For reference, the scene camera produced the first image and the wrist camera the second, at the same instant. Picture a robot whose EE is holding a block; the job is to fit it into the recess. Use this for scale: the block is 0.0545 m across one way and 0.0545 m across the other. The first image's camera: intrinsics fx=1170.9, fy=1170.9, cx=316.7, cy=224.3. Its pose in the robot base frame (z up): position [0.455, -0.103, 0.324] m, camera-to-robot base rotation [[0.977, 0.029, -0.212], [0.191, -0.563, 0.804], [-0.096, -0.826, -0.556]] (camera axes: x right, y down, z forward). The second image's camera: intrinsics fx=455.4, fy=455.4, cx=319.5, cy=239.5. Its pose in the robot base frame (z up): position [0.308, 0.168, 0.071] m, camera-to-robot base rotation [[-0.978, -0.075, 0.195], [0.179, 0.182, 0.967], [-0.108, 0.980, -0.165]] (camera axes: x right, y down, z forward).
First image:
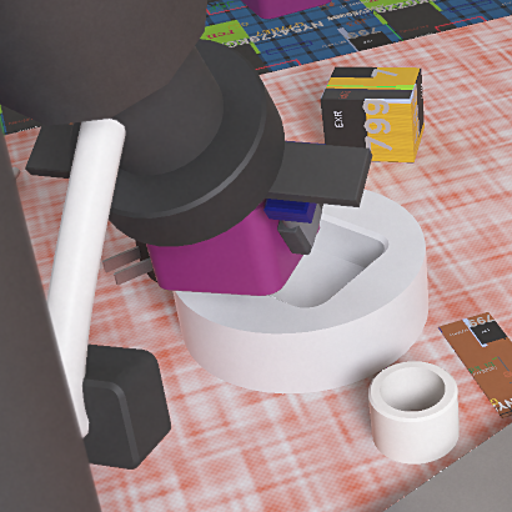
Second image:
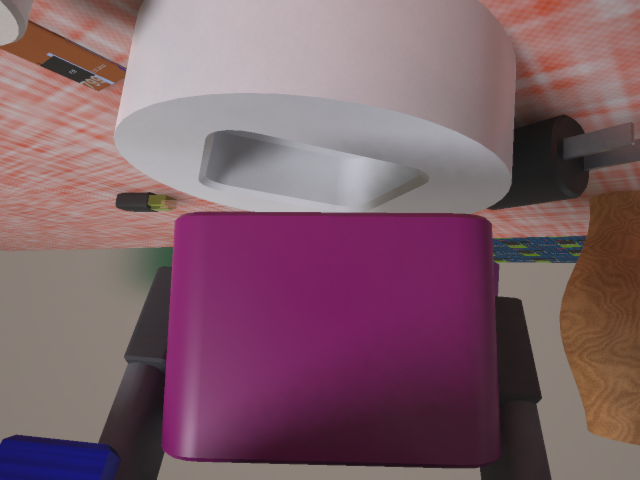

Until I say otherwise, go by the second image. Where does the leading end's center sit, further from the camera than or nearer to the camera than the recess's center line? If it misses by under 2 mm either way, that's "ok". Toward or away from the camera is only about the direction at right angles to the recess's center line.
Nearer
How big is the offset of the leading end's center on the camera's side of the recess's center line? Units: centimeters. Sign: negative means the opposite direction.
3.53
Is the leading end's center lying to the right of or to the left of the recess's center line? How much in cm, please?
0.89 cm right
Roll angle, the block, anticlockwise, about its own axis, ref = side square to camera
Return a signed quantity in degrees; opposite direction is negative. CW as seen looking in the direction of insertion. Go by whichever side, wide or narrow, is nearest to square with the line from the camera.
0
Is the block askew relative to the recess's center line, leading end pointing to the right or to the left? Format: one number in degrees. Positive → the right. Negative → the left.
-5
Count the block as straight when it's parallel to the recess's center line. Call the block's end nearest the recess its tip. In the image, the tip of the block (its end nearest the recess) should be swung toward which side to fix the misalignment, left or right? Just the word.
right
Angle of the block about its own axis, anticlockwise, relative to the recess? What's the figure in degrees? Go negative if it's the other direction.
19
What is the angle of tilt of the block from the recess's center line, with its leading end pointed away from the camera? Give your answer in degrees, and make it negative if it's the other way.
-1
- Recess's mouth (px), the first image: (301, 254)
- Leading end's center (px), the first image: (240, 255)
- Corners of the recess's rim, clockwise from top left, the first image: (211, 267), (293, 205), (392, 241), (311, 309)
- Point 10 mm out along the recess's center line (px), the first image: (299, 235)
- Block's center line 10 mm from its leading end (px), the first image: (235, 234)
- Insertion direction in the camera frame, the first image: [0.10, 0.83, 0.56]
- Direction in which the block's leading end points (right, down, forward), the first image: [0.17, 0.85, 0.50]
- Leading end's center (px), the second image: (332, 236)
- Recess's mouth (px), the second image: (303, 181)
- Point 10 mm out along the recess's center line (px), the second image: (299, 213)
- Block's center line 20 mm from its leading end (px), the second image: (331, 330)
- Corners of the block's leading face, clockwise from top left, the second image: (167, 211), (499, 213), (429, 252), (237, 250)
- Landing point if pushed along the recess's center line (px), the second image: (342, 140)
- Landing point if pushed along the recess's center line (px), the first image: (247, 298)
